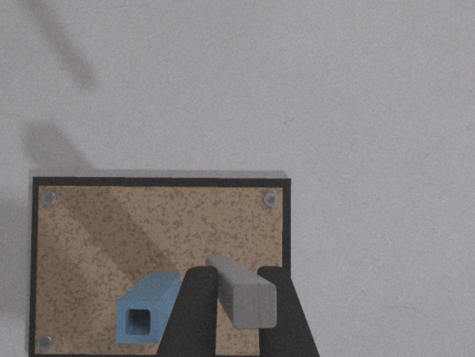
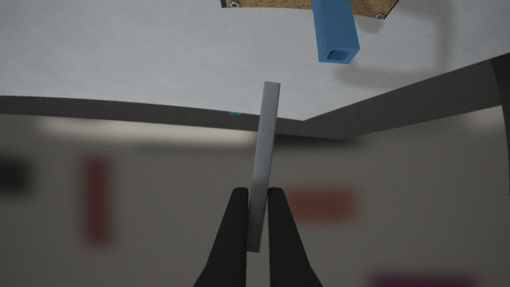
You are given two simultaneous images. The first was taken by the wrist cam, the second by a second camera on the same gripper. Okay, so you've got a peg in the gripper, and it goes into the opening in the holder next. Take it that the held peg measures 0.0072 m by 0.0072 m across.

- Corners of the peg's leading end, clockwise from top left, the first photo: (205, 256), (228, 256), (228, 279), (205, 279)
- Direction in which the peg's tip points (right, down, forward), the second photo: [0.12, -0.99, 0.08]
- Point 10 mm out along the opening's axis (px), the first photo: (130, 330)
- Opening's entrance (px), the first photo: (137, 322)
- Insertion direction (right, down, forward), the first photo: [0.00, 0.04, 1.00]
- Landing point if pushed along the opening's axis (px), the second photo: (271, 71)
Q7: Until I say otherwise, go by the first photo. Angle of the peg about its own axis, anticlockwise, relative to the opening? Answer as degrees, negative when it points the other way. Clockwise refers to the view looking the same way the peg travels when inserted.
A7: 0
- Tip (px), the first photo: (217, 267)
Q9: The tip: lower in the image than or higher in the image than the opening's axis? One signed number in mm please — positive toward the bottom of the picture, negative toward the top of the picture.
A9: -18.4
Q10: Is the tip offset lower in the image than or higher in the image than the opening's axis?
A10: Higher
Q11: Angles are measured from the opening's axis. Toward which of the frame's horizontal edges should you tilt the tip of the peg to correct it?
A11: Toward the top edge
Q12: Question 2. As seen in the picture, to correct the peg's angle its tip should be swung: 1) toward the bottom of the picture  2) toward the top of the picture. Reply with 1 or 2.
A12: 2
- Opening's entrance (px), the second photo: (338, 55)
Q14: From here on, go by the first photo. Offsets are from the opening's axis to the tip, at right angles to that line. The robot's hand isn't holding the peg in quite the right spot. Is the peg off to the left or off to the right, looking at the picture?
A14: It's off to the right.
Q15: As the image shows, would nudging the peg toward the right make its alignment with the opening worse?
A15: Yes
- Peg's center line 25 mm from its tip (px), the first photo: (224, 275)
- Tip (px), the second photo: (272, 84)
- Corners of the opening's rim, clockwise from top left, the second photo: (331, 50), (351, 51), (344, 61), (326, 59)
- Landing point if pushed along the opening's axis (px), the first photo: (217, 265)
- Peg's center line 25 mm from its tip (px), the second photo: (265, 139)
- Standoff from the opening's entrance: 6.4 mm
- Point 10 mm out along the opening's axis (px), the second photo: (341, 78)
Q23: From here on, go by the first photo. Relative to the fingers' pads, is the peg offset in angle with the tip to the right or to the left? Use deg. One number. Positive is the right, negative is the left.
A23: -7
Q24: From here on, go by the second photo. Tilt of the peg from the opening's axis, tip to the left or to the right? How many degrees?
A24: Right, 8°
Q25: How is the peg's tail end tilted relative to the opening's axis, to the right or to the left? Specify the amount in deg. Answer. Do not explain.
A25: Left, 8°
